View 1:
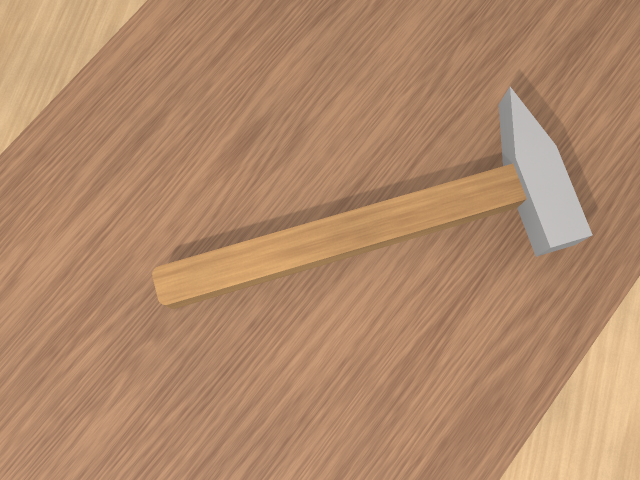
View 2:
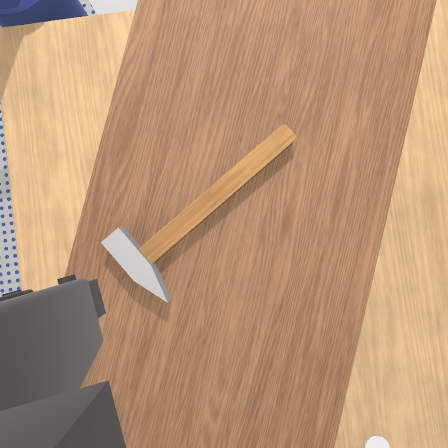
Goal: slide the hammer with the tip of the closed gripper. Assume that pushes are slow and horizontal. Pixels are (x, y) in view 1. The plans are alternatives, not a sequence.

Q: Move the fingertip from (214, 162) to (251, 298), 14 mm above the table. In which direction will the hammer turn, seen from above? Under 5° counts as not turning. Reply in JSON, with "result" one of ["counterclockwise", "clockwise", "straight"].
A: {"result": "counterclockwise"}

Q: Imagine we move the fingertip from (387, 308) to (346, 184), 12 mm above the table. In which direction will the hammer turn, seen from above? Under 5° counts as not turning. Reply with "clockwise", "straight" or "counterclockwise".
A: clockwise

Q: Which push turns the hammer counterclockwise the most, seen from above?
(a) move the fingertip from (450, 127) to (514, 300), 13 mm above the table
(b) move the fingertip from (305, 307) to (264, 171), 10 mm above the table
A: (a)

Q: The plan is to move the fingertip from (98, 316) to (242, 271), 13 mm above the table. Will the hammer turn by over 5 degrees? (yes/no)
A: no
